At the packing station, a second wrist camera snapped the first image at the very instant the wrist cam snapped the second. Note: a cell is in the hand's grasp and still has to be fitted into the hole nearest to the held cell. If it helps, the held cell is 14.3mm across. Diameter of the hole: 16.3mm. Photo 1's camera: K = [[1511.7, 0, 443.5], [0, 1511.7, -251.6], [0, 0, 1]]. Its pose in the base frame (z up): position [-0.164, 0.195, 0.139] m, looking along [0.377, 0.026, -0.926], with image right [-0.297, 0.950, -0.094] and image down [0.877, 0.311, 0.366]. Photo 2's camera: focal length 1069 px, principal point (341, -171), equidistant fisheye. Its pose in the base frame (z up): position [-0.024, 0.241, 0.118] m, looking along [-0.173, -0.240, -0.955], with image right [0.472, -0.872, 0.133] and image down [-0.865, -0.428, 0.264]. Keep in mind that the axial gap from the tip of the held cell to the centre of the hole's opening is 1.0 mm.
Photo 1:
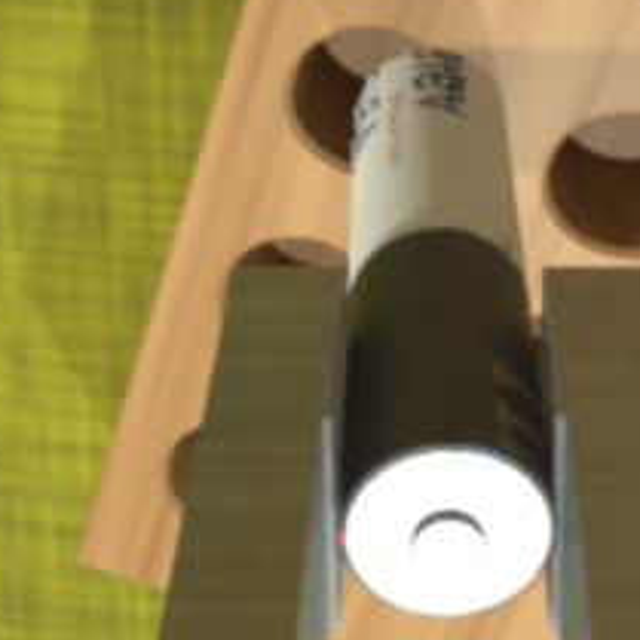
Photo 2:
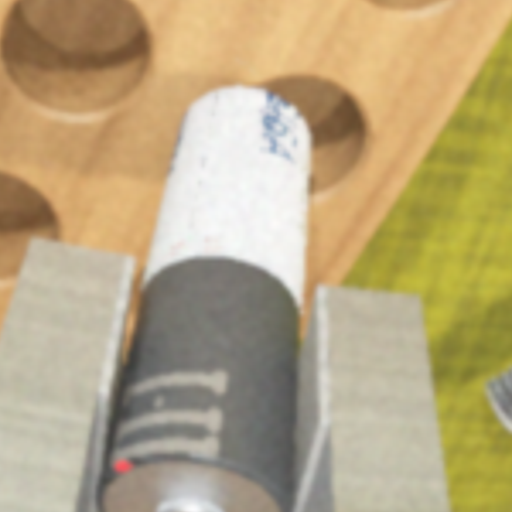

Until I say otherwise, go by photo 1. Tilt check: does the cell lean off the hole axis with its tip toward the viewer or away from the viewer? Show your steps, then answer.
If it were straight, the cell would be seen about 36° from end-on
It's seen about 32° from end-on
Its rear end leans 36 - 32 = 4° toward the viewer, so its tip points away from the viewer
Answer: Away

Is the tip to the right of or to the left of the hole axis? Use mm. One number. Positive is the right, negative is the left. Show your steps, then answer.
Tip at (430, 114), hole at (372, 103)
Gap along the axis ≈ 1.0 mm
Pushed straight in, it lands at (431, 107)
Its miss has a component of 58.9 px to the right
Scale that way ≈ 10.37 px/mm
Offset = 58.9 / 10.37 = 5.7 mm
Answer: 5.7

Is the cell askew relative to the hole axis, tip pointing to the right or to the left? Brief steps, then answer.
Tip at (430, 114)
50 mm back along its center line: (448, 534)
If it were straight, that would be at (351, 567)
The difference has a component of 87.1 px to the right
At about 15.49 px/mm, that's 87.1 / 15.49 = 5.6 mm
Its rear end leans asin(5.6 / 50) = 6° that way, so its tip points to the left
Answer: Left
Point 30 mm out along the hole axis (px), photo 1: (319, 326)
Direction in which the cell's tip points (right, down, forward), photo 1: [-0.03, -0.31, 0.95]
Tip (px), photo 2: (244, 141)
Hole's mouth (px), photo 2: (294, 142)
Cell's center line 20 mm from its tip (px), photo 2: (227, 258)
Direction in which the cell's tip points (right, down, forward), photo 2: [0.00, -0.30, 0.95]
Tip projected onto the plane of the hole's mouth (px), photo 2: (243, 136)

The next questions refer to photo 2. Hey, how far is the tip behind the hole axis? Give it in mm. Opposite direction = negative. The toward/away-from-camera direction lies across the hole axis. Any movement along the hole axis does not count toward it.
-1.8

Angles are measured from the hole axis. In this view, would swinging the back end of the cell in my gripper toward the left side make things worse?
Yes

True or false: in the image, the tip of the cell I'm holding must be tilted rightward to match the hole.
False
